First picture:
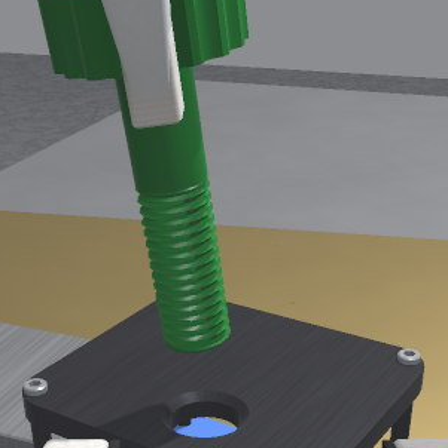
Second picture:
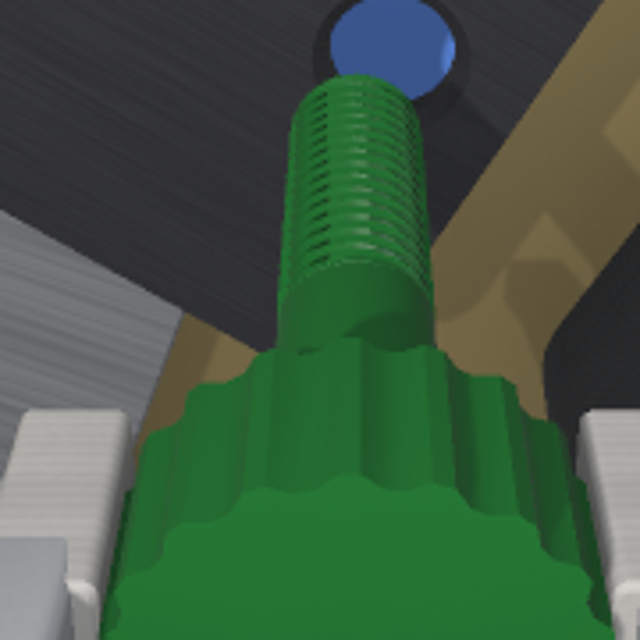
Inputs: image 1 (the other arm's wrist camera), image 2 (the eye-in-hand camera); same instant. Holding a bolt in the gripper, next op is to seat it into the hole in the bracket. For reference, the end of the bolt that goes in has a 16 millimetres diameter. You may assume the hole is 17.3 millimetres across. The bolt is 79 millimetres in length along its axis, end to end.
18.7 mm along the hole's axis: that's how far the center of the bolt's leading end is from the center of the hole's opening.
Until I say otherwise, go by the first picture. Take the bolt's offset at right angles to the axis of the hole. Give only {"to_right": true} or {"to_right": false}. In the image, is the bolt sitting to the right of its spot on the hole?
{"to_right": false}
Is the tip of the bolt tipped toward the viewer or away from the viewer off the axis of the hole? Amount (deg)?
away, 2°
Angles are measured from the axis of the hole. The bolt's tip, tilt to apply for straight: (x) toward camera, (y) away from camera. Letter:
x
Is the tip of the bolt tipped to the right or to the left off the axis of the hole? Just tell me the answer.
right
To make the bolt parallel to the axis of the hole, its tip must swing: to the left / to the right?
left
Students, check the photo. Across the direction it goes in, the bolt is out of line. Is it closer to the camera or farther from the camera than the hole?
Farther
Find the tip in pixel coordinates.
(197, 337)
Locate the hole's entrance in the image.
(205, 412)
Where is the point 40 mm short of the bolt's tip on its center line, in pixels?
(170, 173)
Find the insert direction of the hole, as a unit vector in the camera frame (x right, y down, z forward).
[0.02, 0.86, 0.52]
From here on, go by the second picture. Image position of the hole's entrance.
(391, 61)
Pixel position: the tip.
(356, 128)
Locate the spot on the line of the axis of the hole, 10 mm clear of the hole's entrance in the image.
(389, 89)
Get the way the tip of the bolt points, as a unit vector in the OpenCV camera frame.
[0.00, -0.41, 0.91]
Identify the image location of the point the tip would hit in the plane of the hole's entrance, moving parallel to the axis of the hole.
(362, 72)
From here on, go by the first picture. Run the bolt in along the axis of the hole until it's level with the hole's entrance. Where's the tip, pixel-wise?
(199, 404)
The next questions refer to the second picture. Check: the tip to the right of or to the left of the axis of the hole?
left
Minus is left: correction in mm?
3.6 mm
